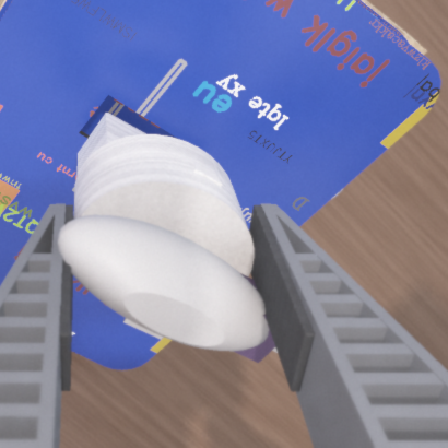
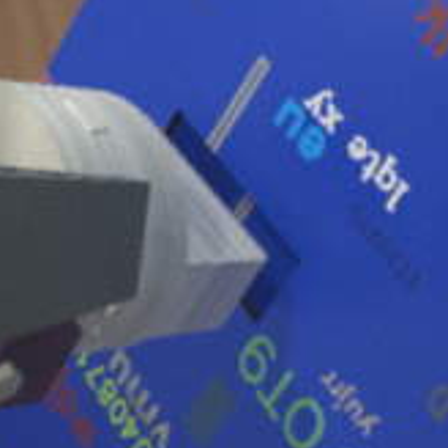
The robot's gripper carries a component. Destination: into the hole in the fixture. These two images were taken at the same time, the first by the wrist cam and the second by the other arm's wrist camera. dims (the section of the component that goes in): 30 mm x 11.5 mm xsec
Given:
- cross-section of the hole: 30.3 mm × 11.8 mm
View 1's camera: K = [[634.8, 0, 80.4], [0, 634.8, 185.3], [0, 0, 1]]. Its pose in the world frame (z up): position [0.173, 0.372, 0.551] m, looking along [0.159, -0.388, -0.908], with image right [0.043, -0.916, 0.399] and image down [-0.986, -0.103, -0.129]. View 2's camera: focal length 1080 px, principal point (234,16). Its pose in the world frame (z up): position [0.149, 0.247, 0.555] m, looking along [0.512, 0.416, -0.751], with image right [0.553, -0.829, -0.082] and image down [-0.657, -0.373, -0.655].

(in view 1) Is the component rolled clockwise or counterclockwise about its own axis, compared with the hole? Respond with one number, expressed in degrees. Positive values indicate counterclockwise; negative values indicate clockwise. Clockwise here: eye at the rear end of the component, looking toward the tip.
3
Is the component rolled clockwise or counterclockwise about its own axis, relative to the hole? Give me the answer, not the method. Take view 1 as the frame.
Counterclockwise
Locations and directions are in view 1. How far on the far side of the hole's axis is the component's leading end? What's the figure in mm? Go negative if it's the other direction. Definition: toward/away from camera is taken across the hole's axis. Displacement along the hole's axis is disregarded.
0.0
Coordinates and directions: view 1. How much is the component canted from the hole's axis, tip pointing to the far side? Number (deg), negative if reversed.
2
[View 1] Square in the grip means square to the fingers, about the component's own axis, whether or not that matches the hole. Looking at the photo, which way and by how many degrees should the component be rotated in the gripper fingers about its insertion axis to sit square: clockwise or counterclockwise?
counterclockwise, 31°
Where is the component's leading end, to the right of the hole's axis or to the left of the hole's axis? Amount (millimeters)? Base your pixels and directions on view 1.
0.0 mm
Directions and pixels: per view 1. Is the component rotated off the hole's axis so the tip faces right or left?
Left
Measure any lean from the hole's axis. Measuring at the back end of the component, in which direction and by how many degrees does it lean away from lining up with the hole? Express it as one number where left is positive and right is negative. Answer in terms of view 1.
-2°
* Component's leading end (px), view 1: (148,161)
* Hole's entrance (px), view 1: (147,147)
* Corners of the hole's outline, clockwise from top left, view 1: (108,94), (214,161), (182,195), (78,133)
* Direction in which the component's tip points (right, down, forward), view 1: [0.01, -0.53, 0.85]
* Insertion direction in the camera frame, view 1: [0.03, -0.57, 0.82]
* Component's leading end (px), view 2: (184,214)
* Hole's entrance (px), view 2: (215,211)
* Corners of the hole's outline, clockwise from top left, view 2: (178,108), (301,260), (256,325), (141,169)
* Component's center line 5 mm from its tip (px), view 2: (158,214)
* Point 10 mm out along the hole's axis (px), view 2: (163,215)
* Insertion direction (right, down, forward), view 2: [0.67, 0.09, 0.73]
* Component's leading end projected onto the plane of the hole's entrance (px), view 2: (215,212)
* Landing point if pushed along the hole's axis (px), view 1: (146,147)
